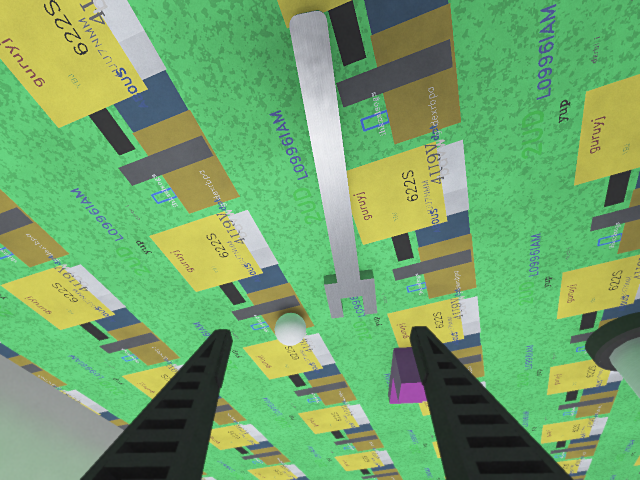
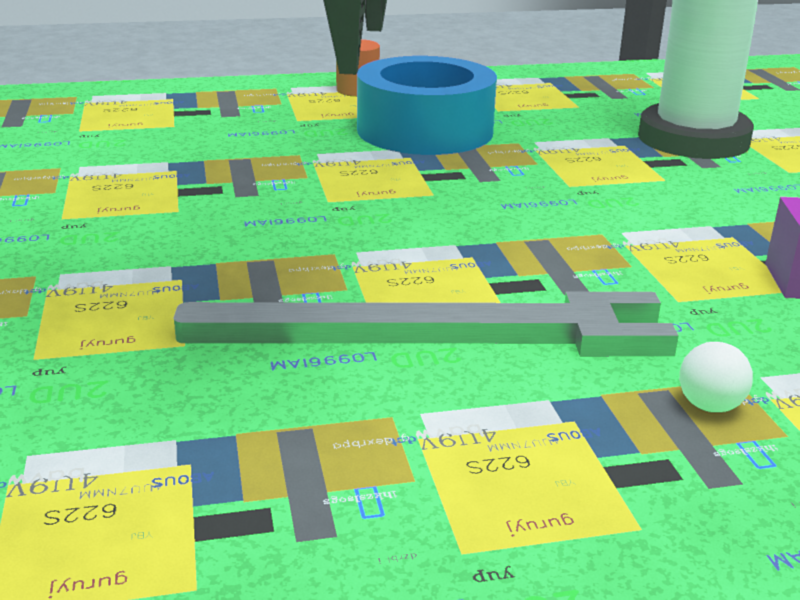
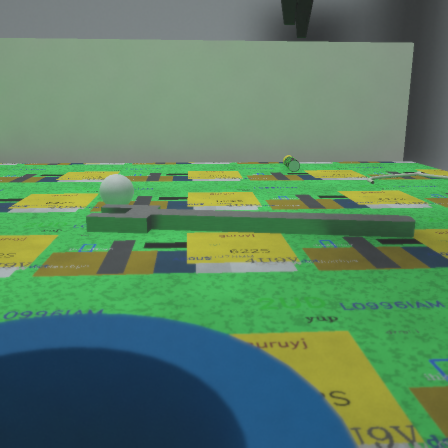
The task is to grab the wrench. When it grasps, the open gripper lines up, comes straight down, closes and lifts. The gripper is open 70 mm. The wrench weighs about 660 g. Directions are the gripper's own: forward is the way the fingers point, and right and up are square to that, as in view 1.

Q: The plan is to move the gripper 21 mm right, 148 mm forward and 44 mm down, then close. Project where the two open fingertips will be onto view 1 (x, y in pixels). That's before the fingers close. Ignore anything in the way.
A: [303, 220] and [386, 219]

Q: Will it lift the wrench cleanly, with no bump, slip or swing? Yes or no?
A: Yes

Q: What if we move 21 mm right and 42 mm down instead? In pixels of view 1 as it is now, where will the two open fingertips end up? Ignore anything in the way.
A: [292, 390] and [441, 388]

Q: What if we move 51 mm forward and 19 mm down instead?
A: [257, 279] and [383, 277]

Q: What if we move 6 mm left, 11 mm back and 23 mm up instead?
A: [193, 319] and [411, 316]

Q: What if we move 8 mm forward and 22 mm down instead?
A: [244, 349] and [398, 347]

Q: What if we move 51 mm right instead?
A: [362, 332] and [541, 330]

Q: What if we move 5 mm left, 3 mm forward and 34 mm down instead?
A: [234, 375] and [385, 372]

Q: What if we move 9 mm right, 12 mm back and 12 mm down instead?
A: [255, 378] and [437, 375]

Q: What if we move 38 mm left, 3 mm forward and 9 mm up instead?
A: [131, 315] and [313, 312]
